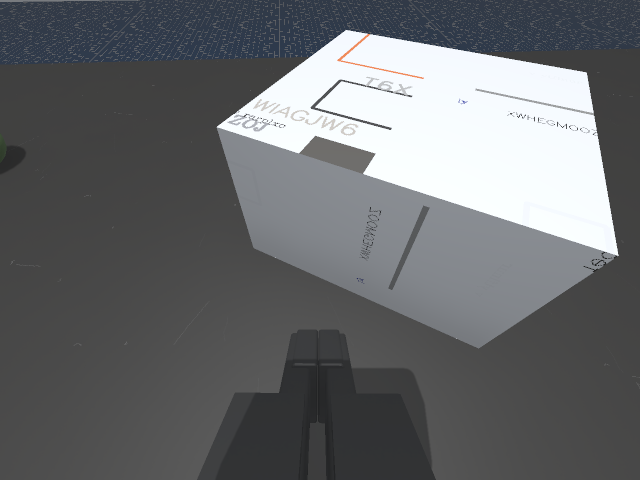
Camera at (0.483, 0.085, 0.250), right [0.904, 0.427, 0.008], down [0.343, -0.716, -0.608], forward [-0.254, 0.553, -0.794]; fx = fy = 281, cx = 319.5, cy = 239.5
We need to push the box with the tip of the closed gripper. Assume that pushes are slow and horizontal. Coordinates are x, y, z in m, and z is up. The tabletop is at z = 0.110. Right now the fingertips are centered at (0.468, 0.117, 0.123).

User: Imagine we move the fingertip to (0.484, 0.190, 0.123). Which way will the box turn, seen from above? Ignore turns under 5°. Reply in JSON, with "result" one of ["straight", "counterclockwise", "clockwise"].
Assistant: {"result": "counterclockwise"}

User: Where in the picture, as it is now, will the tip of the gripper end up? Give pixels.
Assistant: (398, 245)

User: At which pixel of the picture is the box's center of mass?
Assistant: (403, 168)
